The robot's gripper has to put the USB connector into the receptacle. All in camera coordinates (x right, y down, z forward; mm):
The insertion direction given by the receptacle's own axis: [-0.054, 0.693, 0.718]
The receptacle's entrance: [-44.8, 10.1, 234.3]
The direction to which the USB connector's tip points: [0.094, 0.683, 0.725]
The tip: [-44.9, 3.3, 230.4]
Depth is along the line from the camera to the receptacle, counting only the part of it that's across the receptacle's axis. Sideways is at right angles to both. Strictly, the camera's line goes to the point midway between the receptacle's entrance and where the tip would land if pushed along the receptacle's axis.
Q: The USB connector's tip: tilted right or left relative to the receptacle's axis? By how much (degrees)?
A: right, 8°

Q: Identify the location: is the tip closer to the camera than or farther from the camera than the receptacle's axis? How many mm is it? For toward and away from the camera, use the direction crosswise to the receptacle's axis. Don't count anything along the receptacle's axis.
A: farther, 2.3 mm

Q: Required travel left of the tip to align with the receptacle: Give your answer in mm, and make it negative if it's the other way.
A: -0.1
